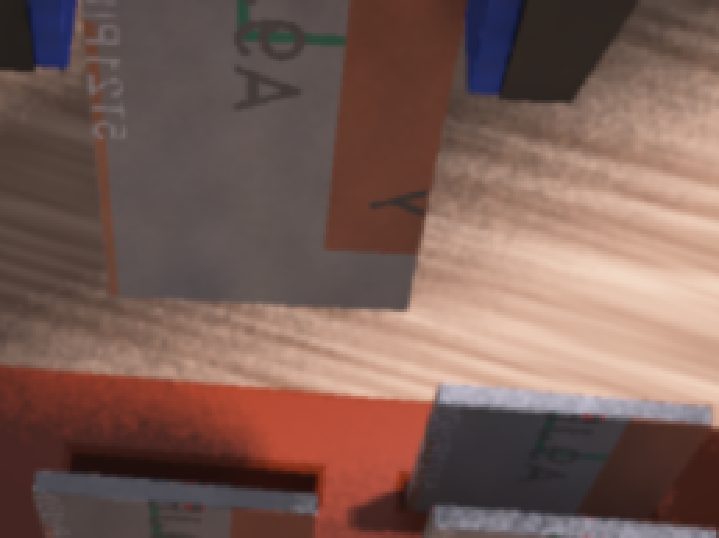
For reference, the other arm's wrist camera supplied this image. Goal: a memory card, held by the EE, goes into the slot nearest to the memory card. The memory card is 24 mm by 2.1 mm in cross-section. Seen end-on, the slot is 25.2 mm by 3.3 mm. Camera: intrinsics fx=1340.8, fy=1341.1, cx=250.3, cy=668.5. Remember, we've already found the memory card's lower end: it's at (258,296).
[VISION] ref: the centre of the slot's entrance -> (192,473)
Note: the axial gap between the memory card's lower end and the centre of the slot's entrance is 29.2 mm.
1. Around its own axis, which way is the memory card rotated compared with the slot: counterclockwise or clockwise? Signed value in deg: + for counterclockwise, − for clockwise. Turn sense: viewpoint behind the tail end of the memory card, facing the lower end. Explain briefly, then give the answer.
Across its lower end, its midline runs from (109,288) to (407,303)
Matched to the slot, that would run from (110,284) to (407,307)
So it's rolled about 2° counterclockwise
Answer: 2
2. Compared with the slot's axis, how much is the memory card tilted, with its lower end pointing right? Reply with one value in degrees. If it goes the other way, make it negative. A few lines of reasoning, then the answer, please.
Lower end at (258,296)
20 mm back along its center line: (268,89)
If it were straight, that would be at (268,117)
The difference has a component of 0.6 px right
At about 14.95 px/mm, that's 0.6 / 14.95 = 0.0 mm
Its tail end leans asin(0.0 / 20) = 0° that way
Answer: 0
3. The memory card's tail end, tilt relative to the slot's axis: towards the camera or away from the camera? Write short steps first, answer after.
Lower end at (258,296)
20 mm back along its center line: (268,89)
If it were straight, that would be at (268,117)
The difference has a component of 29.8 px away from the camera
At about 12.01 px/mm, that's 29.8 / 12.01 = 2.5 mm
Its tail end leans asin(2.5 / 20) = 7° that way, so its lower end points towards the camera
Answer: Away
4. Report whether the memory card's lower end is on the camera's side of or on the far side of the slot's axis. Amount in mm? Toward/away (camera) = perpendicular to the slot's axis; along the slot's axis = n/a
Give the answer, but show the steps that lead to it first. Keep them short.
Lower end at (258,296), slot at (192,473)
Gap along the axis ≈ 29.2 mm
Pushed straight in, it lands at (249,467)
Its miss has a component of 6.9 px away from the camera
Scale that way ≈ 8.86 px/mm
Offset = 6.9 / 8.86 = 0.8 mm
Answer: Far side, 0.8 mm
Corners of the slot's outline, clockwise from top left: (70,448), (318,470), (316,499), (66,477)
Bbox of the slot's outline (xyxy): [66, 448, 318, 499]
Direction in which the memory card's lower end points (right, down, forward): [-0.03, 0.45, 0.89]
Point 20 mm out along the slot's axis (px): (189,365)
